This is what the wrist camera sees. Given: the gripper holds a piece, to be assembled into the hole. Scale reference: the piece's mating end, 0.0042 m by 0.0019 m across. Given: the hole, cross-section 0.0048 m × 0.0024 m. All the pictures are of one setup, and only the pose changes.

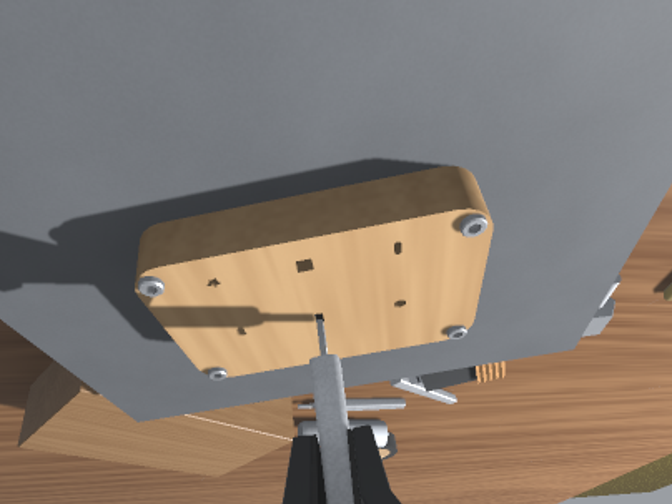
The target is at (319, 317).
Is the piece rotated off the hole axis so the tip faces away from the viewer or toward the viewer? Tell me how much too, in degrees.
0°
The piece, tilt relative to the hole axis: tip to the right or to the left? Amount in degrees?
0°
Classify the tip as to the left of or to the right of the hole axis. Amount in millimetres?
0.0 mm
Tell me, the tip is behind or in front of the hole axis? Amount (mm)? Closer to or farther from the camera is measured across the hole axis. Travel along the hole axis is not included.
0.0 mm
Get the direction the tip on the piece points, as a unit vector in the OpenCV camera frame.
[-0.11, -0.86, 0.50]

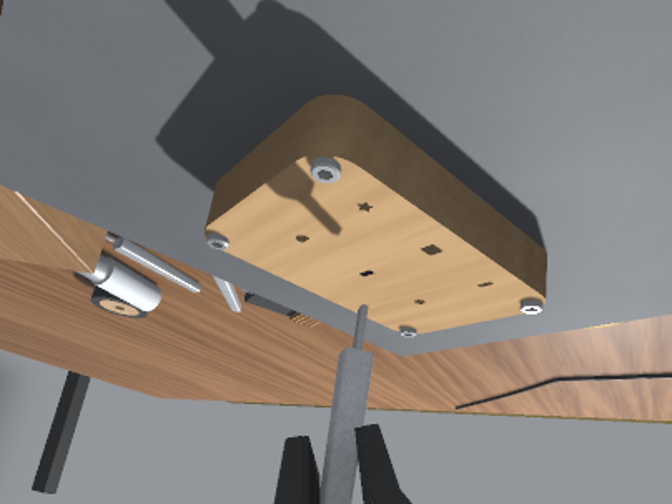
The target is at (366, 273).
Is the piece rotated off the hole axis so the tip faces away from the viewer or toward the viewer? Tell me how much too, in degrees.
0°
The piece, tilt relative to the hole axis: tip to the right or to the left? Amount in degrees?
0°
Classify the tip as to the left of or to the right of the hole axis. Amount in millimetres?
0.4 mm right
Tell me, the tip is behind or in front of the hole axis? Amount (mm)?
6.5 mm in front
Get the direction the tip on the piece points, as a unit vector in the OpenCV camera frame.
[0.16, -0.95, 0.28]

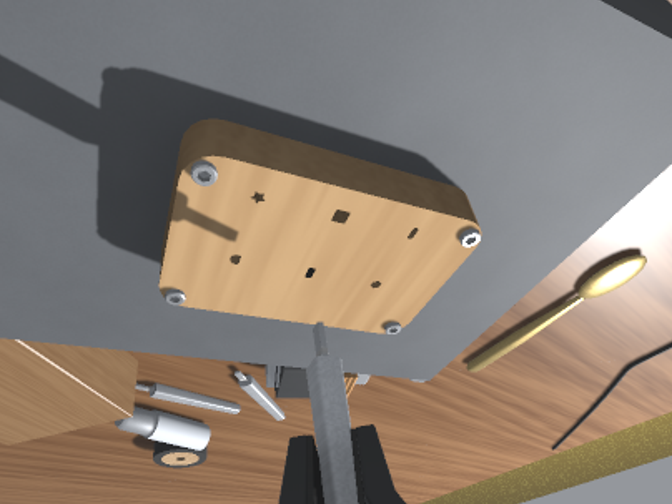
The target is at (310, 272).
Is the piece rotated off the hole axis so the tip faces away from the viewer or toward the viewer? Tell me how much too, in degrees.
0°
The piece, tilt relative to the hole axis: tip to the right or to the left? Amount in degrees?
0°
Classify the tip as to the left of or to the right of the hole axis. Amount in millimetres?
0.1 mm right
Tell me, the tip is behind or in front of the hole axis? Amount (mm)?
0.1 mm in front
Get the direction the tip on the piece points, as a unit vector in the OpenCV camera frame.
[-0.12, -0.84, 0.53]

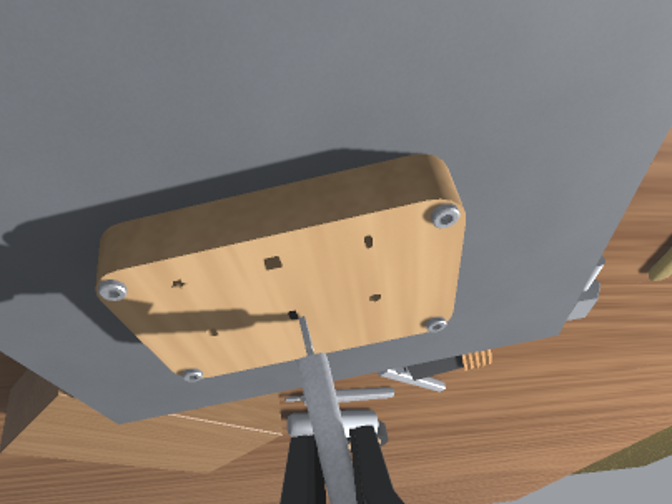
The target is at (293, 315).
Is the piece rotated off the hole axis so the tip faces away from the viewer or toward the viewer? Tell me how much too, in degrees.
3° toward
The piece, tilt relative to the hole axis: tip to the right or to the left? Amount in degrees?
4° left
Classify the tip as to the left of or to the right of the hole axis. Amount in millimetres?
2.5 mm right
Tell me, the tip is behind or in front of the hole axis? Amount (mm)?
1.3 mm behind
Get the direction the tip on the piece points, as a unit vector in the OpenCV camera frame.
[-0.22, -0.88, 0.43]

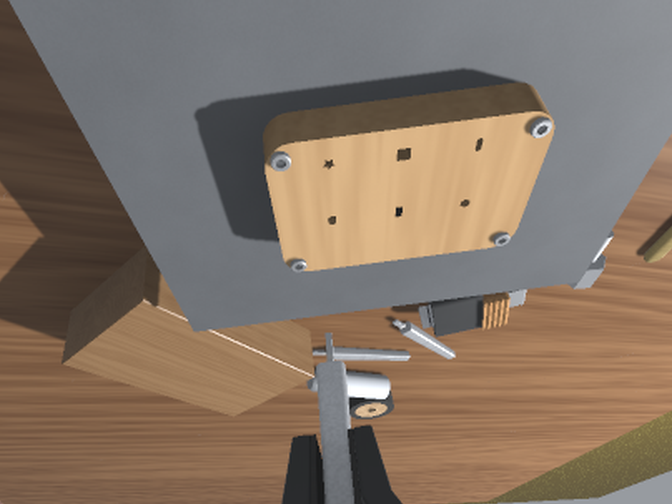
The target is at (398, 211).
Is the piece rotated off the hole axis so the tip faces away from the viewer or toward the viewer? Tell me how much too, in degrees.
11° away
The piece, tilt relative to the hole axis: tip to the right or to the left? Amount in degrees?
1° right
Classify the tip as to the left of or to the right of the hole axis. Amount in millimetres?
30.9 mm left
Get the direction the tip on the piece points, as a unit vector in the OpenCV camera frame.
[-0.05, -0.76, 0.65]

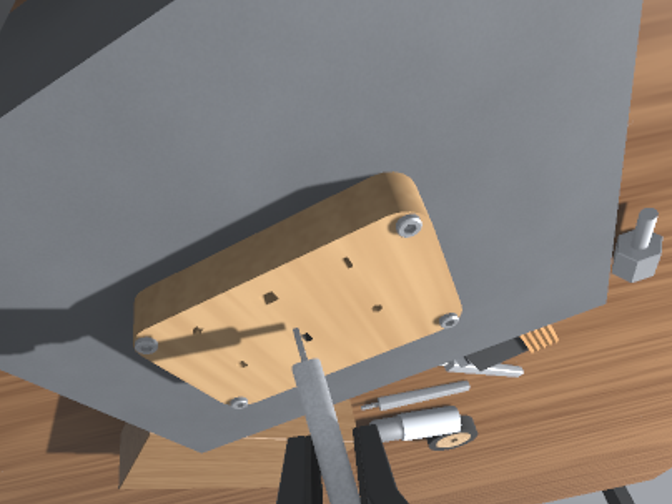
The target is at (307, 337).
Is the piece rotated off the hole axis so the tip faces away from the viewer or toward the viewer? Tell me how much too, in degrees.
2° away
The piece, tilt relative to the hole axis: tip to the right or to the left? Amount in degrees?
4° left
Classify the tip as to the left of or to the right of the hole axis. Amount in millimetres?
2.9 mm left
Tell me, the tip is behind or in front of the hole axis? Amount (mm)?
8.5 mm in front
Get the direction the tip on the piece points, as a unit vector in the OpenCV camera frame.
[-0.26, -0.80, 0.54]
